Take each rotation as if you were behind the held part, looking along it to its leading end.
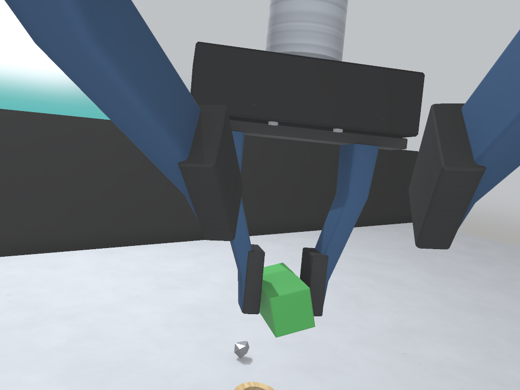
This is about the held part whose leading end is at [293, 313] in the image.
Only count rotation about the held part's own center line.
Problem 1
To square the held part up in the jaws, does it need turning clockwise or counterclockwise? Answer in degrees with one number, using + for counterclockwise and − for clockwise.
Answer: 15
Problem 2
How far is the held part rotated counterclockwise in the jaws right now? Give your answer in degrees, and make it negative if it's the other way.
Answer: -15
